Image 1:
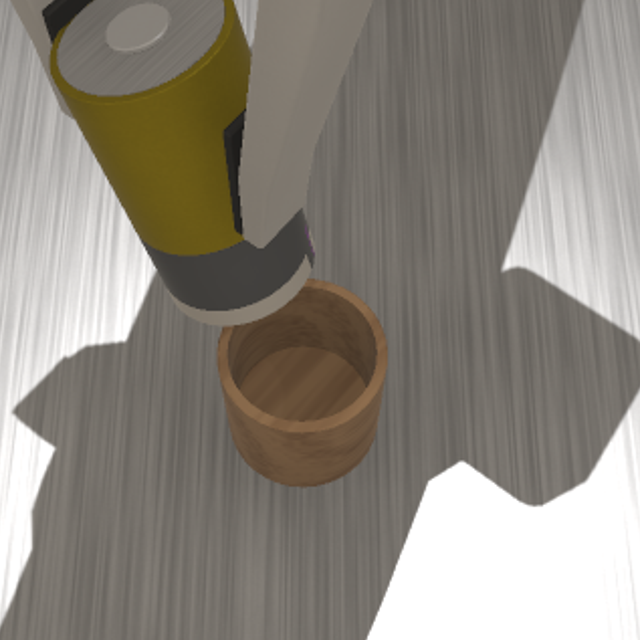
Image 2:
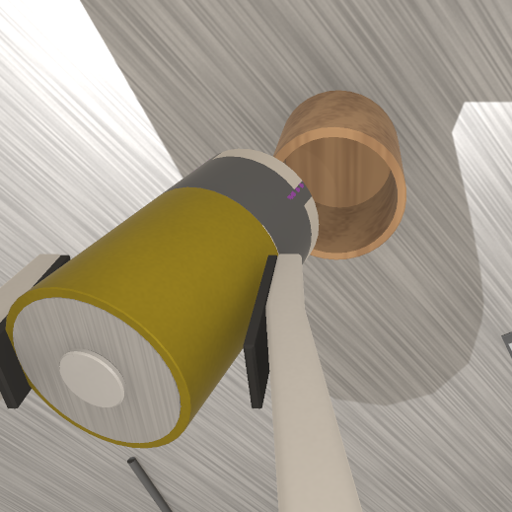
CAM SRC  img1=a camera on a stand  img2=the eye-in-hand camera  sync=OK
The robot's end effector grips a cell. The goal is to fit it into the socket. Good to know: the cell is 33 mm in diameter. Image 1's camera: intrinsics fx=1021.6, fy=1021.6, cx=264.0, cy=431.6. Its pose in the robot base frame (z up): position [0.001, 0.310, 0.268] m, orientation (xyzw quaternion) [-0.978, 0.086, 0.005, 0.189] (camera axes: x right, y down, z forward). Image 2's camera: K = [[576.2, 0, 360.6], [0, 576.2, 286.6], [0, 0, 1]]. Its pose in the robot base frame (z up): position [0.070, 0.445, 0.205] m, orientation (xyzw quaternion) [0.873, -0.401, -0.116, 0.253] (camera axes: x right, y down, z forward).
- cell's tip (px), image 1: (240, 264)
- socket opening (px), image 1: (302, 352)
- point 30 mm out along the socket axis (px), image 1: (300, 285)
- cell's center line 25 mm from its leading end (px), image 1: (205, 183)
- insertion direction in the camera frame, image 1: [0.04, 0.37, 0.93]
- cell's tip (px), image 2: (255, 213)
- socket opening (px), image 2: (335, 198)
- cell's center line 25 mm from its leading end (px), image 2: (205, 264)
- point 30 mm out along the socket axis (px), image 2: (330, 252)
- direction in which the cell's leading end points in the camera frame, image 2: [0.27, -0.53, 0.81]
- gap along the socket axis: 14.8 mm
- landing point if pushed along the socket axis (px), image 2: (264, 189)
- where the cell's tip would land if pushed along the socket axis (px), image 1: (244, 298)
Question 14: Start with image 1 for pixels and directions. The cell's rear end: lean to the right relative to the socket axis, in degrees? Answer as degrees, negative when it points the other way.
-12
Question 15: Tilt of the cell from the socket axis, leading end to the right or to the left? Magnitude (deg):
12° right
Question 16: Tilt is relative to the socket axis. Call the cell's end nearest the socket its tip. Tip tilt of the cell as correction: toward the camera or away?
As correction, the tip should be tilted 10° away from the camera.
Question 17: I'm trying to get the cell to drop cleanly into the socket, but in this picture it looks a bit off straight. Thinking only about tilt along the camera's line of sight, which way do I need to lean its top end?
Toward the camera
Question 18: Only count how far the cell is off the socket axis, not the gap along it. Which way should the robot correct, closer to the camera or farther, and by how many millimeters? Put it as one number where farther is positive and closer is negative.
-14.7 mm
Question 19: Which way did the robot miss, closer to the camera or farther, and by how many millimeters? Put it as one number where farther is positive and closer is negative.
+14.7 mm
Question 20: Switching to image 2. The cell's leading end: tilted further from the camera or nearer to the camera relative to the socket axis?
nearer
